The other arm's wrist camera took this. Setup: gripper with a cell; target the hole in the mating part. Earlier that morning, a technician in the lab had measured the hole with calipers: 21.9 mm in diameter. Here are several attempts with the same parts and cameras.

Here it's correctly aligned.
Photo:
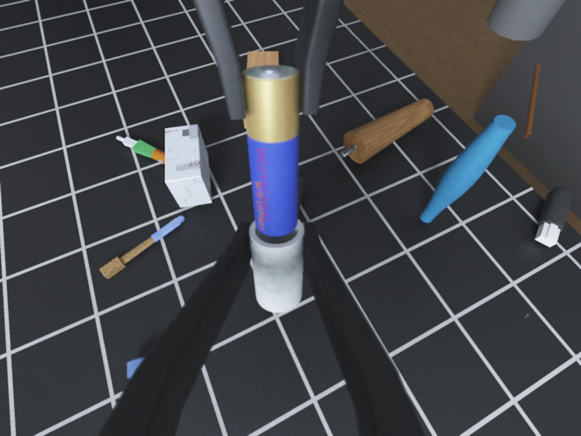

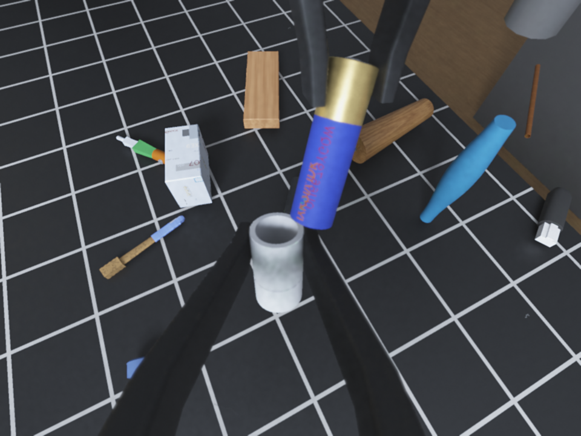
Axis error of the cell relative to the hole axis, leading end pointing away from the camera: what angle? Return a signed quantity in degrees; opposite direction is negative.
-17

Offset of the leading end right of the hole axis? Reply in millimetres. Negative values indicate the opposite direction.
+17.0

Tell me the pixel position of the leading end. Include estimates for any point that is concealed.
[311, 219]

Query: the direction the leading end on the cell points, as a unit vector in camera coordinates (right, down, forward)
[-0.22, 0.90, 0.37]

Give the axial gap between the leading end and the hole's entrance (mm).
7.8

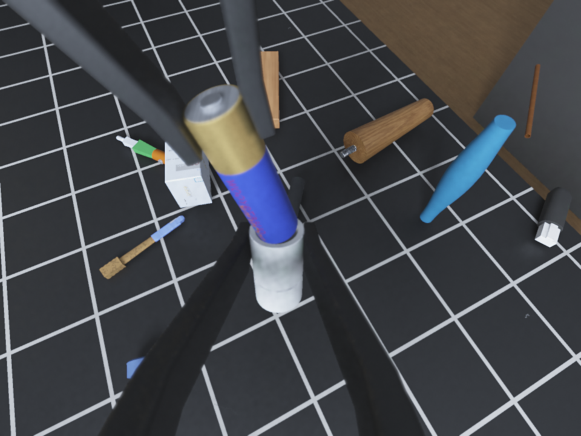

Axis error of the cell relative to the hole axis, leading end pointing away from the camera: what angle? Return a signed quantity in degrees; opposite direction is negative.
+13

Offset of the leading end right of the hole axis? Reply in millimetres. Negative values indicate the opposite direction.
+0.4

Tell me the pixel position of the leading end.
[277, 225]

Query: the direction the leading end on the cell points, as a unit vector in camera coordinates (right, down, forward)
[0.27, 0.58, 0.77]

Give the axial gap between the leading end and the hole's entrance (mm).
4.1

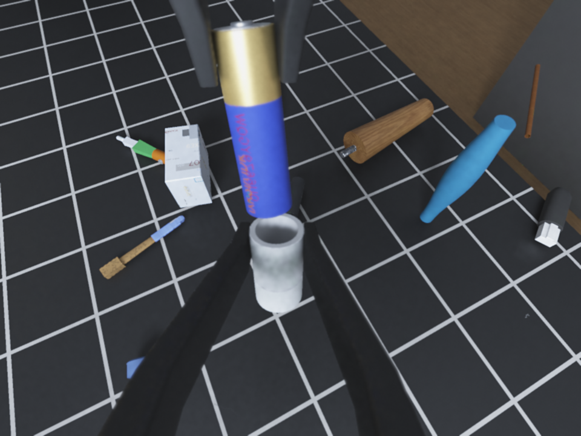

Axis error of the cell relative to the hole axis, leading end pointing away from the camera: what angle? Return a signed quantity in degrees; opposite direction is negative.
-4

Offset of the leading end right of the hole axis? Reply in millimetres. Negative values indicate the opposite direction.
-3.0

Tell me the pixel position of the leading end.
[269, 205]

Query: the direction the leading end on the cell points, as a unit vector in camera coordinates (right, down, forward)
[0.09, 0.81, 0.58]

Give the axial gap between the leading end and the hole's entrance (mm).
18.5

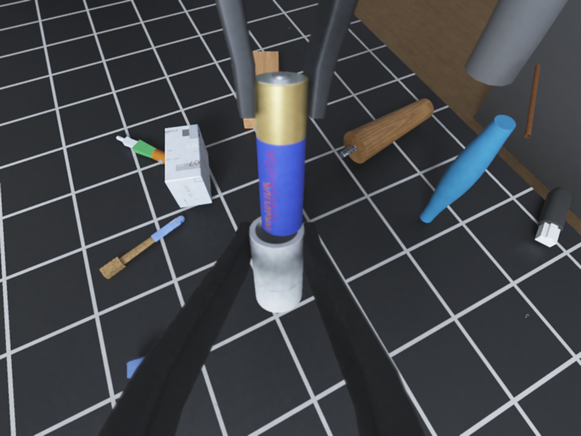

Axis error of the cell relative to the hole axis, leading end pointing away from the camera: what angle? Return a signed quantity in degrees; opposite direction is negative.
-1

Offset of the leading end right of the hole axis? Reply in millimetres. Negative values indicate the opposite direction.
+2.8

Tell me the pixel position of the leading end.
[281, 223]

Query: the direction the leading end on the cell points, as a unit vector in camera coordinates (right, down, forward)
[-0.01, 0.79, 0.61]

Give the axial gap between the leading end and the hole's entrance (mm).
0.9

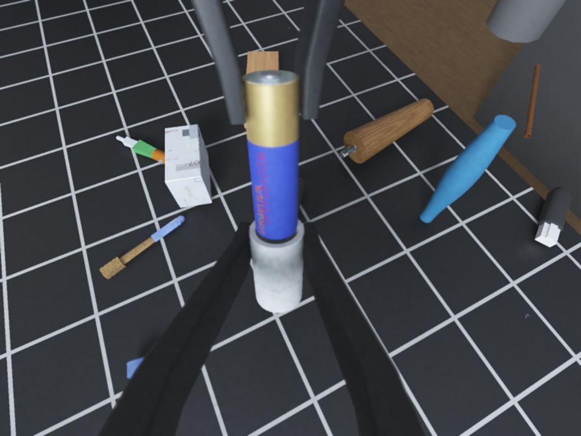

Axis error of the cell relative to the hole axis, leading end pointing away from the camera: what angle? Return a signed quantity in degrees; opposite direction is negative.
0

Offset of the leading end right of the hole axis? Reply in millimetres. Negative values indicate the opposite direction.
0.0

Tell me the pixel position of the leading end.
[276, 225]

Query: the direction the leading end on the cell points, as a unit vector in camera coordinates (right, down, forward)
[0.00, 0.78, 0.63]

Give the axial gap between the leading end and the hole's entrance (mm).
2.6

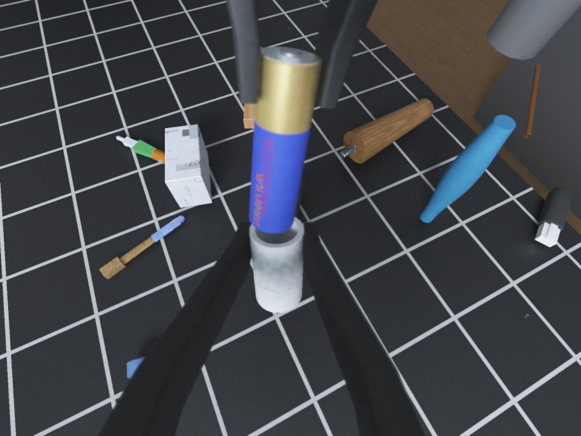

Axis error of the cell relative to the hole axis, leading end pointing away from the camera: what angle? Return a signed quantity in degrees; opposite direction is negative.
+2

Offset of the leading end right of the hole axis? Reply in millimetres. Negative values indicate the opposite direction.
-2.2

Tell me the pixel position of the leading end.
[271, 218]

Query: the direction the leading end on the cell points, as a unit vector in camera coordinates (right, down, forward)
[-0.13, 0.75, 0.65]

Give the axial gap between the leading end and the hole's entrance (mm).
11.8

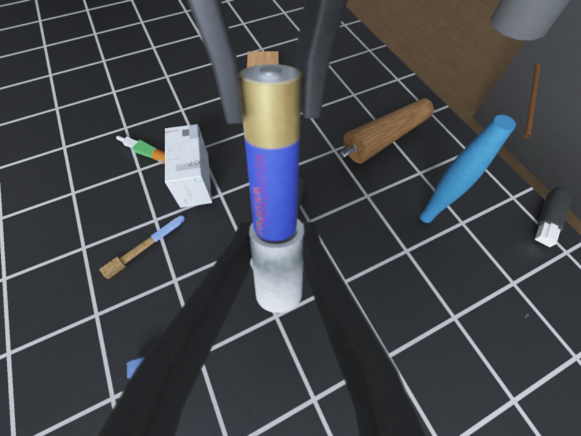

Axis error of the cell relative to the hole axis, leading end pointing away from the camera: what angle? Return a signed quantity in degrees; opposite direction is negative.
+3

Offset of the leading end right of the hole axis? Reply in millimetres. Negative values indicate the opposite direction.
-0.7

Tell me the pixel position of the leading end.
[275, 225]

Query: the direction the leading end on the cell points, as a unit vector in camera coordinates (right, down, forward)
[-0.01, 0.74, 0.67]

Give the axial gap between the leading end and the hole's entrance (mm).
6.0
